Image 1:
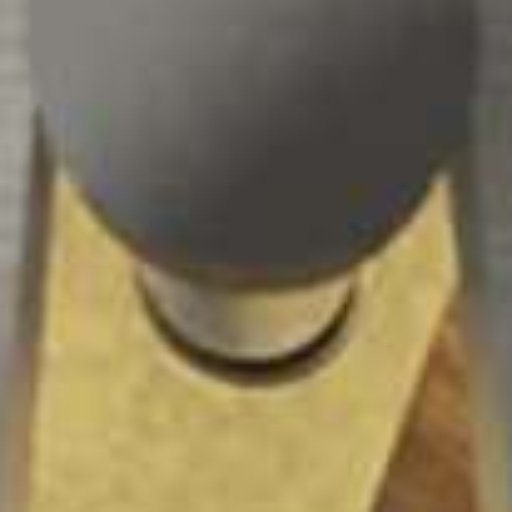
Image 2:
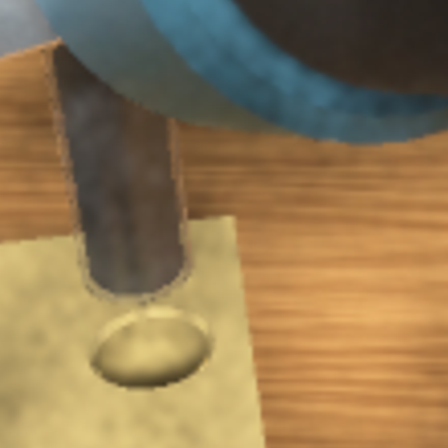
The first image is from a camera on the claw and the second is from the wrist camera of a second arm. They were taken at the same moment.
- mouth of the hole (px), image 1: (252, 256)
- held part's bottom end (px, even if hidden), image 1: (246, 238)
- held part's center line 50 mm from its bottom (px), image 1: (247, 135)
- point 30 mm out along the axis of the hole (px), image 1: (252, 210)
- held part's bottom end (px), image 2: (138, 273)
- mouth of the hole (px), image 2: (151, 346)
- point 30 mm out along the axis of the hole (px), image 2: (130, 213)
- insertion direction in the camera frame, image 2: [0.07, 0.85, 0.53]
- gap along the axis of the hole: 17.6 mm
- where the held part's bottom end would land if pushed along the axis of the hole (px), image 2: (149, 349)
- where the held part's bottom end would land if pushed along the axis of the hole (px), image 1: (246, 262)
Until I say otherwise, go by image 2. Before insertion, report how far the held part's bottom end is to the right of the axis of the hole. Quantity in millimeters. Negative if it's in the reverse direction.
-0.4
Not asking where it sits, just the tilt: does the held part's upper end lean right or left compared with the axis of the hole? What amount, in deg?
0 degrees
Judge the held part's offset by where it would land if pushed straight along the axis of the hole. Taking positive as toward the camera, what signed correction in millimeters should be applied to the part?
-0.8 mm
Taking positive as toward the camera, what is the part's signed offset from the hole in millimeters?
+0.8 mm
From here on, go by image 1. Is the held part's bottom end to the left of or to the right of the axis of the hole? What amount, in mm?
left, 0.6 mm
